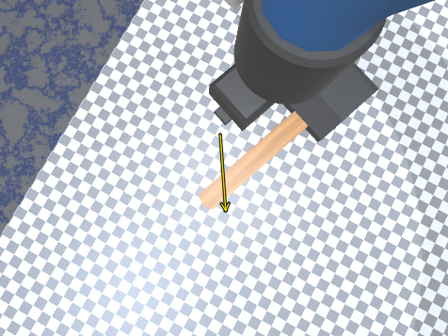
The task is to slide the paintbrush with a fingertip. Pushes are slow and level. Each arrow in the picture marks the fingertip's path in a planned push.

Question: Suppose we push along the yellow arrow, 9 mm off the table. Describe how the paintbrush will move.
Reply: It slides, and turns counterclockwise by about 15° (seen from above).

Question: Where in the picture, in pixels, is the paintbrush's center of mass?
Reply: (299, 120)

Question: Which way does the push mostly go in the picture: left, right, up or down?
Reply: down
